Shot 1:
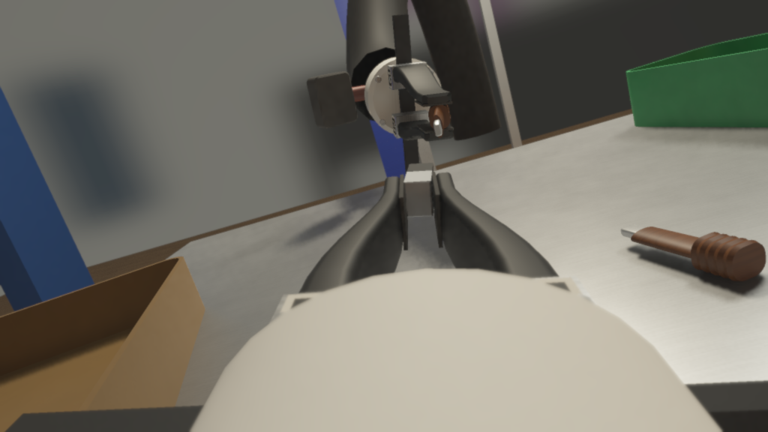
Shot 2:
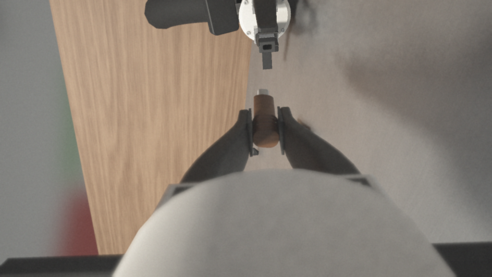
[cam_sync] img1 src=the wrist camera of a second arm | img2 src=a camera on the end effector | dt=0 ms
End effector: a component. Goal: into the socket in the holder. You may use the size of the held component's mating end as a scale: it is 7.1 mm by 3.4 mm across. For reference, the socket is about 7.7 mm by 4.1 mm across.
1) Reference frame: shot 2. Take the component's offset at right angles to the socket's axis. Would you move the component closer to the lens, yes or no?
Yes
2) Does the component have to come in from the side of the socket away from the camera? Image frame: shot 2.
Yes
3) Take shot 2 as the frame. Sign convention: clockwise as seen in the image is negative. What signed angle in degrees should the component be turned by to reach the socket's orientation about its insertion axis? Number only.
9
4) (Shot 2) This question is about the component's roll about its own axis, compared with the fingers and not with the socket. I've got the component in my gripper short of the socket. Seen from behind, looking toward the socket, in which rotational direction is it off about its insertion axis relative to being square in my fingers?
Clockwise
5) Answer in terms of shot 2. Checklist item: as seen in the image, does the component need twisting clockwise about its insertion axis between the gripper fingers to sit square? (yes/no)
No
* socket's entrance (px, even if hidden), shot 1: (422, 179)
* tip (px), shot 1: (437, 130)
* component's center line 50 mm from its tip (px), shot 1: (439, 114)
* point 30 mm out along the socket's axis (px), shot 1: (426, 159)
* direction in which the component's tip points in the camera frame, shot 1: [-0.13, 0.37, -0.92]
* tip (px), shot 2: (263, 90)
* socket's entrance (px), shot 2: (267, 47)
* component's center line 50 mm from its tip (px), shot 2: (265, 136)
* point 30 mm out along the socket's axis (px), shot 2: (269, 61)
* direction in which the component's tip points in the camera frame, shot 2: [0.02, -0.60, 0.80]
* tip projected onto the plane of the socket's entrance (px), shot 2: (260, 53)
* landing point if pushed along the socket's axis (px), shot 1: (433, 163)
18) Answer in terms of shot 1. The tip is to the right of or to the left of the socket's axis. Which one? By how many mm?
right, 3 mm
